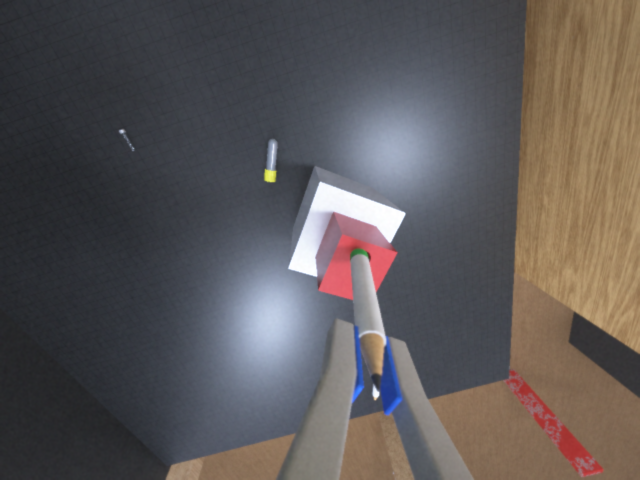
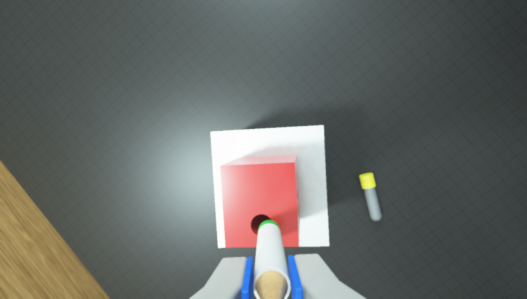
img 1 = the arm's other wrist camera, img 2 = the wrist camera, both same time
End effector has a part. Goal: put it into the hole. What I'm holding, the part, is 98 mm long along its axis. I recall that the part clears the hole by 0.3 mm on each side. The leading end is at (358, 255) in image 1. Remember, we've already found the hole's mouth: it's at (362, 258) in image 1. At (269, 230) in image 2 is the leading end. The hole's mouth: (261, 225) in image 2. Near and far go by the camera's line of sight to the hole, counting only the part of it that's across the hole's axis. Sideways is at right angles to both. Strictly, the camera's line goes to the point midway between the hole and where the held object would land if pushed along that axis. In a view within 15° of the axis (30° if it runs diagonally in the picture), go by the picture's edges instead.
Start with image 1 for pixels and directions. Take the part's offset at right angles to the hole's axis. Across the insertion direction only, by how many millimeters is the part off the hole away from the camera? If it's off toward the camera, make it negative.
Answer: -4.9 mm
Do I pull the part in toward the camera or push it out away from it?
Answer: Push it out away from the camera, 4.9 mm.
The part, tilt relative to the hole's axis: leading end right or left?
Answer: right
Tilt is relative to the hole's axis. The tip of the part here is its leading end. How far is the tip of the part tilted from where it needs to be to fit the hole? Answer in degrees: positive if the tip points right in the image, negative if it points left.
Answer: +7°
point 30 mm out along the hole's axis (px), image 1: (372, 281)
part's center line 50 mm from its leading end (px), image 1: (365, 301)
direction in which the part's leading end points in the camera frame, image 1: [0.06, -0.42, 0.91]
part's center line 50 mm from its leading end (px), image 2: (270, 259)
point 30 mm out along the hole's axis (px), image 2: (253, 243)
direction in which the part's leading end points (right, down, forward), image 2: [0.01, 0.01, 1.00]
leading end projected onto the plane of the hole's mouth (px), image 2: (269, 229)
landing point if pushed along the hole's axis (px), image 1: (357, 253)
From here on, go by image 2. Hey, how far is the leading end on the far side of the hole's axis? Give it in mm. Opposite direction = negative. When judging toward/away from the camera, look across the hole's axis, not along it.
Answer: 0.3
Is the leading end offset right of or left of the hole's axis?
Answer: right
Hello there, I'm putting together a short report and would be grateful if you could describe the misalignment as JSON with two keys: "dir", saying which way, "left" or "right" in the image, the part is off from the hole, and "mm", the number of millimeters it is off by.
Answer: {"dir": "right", "mm": 5.1}
